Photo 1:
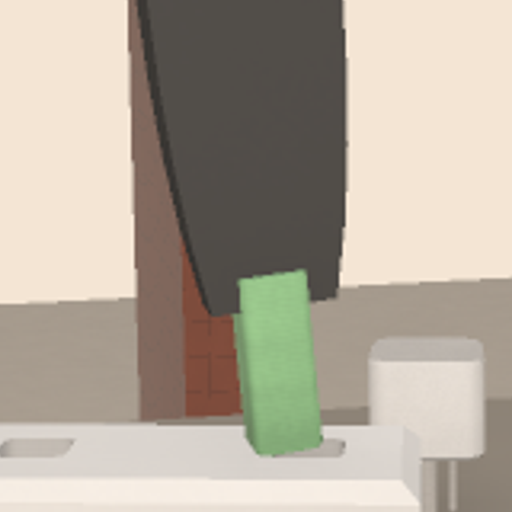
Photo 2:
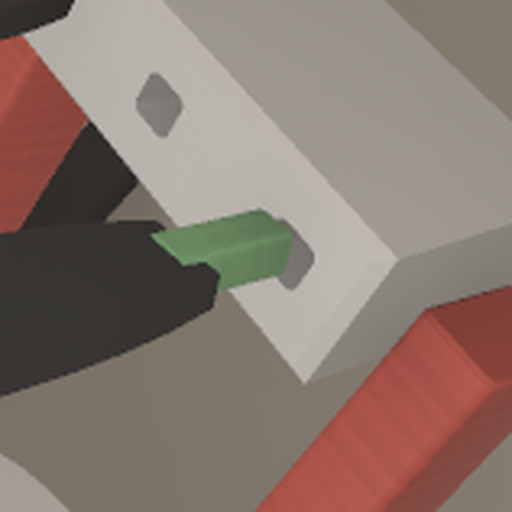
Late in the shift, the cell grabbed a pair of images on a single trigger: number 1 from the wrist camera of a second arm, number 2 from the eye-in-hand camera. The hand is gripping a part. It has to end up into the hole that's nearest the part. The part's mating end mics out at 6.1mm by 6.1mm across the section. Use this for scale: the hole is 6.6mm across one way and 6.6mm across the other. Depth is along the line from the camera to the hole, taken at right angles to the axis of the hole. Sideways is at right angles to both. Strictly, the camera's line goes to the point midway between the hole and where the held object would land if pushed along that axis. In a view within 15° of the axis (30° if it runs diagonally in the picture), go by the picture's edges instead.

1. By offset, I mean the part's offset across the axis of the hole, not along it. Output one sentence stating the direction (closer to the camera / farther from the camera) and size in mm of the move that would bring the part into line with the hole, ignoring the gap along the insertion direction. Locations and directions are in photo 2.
Move it 1.0 mm closer to the camera.

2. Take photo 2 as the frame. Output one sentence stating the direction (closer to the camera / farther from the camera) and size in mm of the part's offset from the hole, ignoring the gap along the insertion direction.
The part is 1.0 mm farther from the camera.

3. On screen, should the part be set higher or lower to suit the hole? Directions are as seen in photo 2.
lower

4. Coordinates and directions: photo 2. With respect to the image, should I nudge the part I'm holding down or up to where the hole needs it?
down

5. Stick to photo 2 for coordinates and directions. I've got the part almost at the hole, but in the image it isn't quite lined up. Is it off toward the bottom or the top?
top

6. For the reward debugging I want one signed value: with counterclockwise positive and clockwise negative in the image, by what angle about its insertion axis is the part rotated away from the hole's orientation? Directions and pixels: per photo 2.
17°

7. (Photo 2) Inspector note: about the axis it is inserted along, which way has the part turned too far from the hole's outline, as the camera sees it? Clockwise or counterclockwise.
counterclockwise

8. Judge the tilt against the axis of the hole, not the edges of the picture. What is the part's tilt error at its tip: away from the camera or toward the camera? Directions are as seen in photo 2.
The tip is off by 6° toward the camera.

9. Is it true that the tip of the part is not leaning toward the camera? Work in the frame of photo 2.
No

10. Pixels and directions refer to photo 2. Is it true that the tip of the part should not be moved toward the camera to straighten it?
Yes
